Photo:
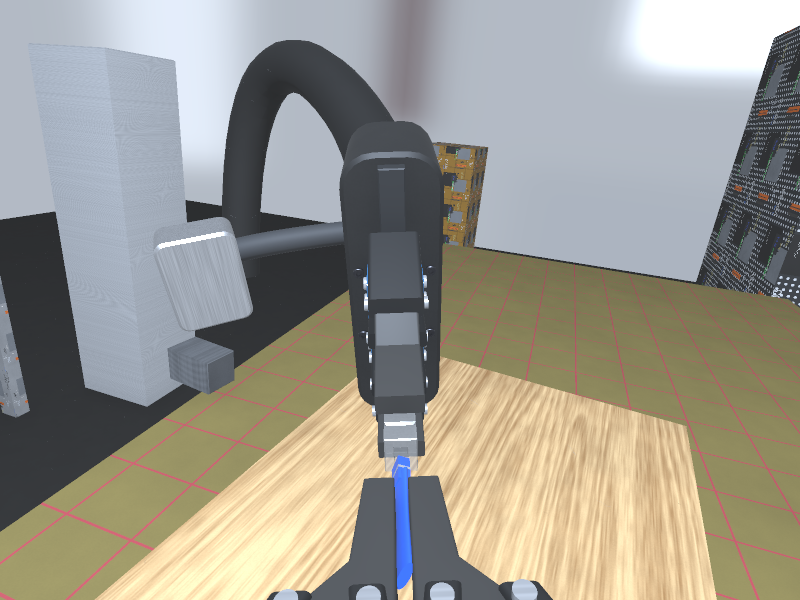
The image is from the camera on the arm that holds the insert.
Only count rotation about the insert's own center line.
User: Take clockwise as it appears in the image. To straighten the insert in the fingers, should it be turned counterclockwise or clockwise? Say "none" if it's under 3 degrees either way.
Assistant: Counterclockwise

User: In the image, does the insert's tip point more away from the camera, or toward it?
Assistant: Away
